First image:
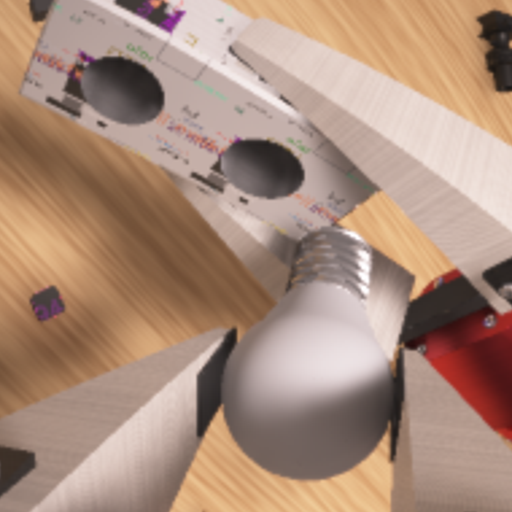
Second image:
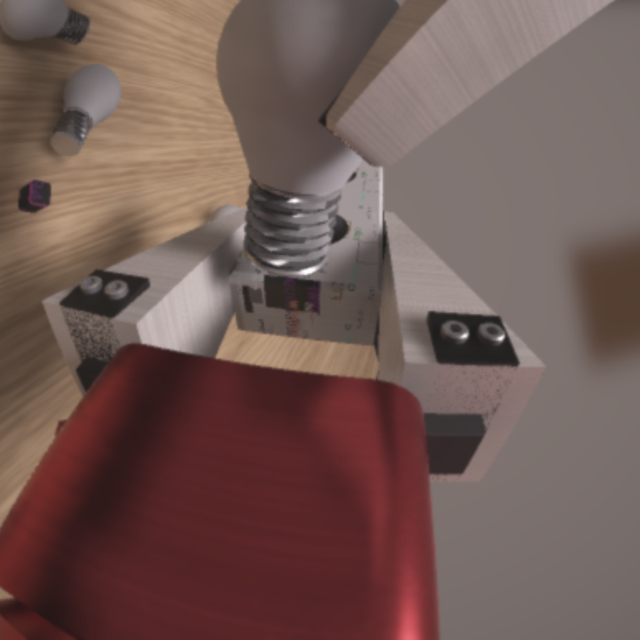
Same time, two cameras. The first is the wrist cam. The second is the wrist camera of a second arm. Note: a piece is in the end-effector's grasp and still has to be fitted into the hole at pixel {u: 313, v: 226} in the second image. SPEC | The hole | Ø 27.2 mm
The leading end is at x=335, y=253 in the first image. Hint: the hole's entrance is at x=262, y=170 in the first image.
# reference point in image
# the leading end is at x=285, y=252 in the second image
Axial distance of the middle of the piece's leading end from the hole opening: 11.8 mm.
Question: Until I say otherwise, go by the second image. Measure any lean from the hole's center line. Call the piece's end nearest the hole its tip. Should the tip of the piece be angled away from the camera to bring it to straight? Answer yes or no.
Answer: yes
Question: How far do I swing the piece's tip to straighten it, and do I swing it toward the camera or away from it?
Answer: 3°, away from the camera
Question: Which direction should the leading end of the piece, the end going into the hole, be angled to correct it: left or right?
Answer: right
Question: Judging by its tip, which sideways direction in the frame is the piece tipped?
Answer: Left
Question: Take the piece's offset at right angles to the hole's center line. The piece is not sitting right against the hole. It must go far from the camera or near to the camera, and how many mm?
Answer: Far from the camera, by 33 mm.
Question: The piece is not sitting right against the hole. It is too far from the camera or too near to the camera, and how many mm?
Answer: Too near to the camera, by 33 mm.
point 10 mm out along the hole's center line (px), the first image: x=254, y=192
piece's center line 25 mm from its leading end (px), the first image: x=323, y=309
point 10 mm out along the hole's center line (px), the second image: x=314, y=203
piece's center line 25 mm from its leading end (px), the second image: x=296, y=176
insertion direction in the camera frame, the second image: [-0.07, 0.82, 0.57]
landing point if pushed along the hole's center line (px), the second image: x=286, y=282
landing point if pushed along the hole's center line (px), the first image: x=340, y=226
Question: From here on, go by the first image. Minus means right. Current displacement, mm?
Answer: -30 mm
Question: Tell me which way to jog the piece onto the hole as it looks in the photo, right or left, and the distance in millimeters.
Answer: Left, 30 millimeters
